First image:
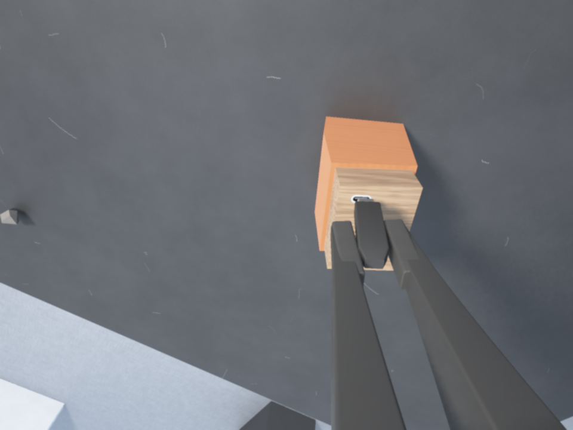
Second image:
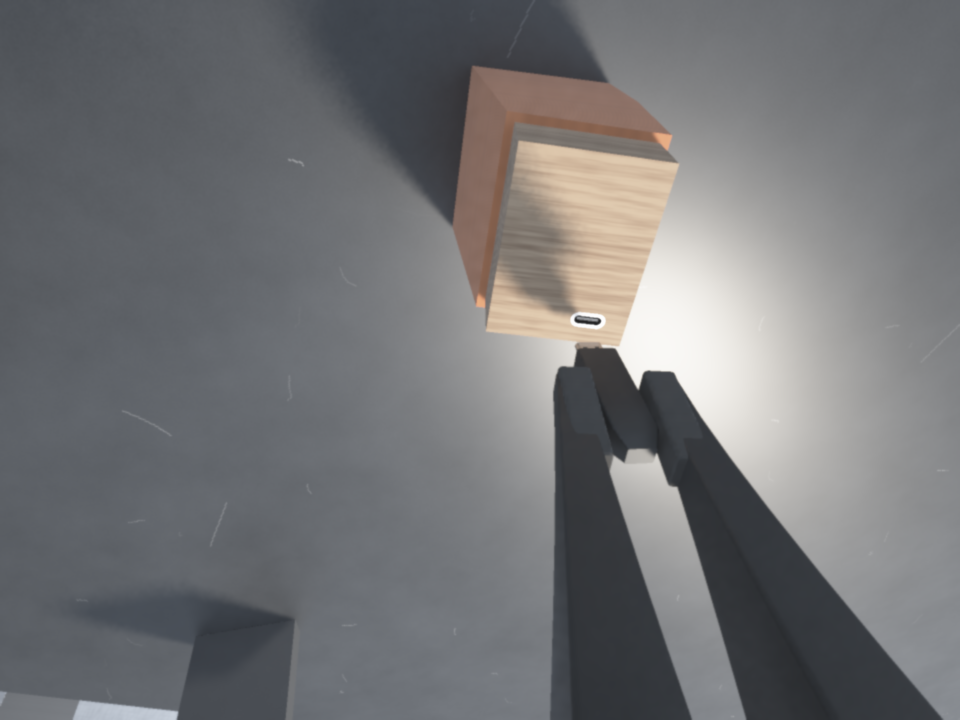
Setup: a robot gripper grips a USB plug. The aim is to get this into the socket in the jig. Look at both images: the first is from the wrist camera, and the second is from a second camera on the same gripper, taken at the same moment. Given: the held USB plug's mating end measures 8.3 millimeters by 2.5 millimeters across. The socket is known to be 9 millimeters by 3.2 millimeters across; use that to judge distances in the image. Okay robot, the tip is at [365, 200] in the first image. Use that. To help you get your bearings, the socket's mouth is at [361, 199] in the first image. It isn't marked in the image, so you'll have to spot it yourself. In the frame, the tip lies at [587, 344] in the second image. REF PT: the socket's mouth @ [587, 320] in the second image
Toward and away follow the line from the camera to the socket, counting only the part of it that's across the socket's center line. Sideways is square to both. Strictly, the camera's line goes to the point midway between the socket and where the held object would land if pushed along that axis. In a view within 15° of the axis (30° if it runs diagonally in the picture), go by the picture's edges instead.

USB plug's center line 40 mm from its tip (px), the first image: [372, 251]
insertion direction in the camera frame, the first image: [-0.01, -0.57, 0.82]
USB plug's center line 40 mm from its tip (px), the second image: [630, 434]
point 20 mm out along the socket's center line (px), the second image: [598, 356]
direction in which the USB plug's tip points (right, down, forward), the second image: [-0.13, -0.58, 0.80]
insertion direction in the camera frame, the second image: [-0.01, -0.57, 0.82]
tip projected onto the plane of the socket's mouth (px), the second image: [583, 331]
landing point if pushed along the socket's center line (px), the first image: [363, 192]
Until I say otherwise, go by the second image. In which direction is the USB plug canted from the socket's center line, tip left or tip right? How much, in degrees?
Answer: left, 6 degrees
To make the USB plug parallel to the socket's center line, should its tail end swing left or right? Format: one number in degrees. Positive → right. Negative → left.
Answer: -6
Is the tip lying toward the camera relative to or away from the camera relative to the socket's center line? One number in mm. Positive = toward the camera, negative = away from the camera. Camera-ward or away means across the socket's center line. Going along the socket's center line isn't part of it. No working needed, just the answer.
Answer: -3.6
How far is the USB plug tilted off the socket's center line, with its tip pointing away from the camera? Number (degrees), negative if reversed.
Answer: -3
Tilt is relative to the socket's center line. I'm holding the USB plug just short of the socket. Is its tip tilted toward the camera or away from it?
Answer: Toward the camera.
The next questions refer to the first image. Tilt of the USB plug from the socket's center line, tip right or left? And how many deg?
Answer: right, 6 degrees
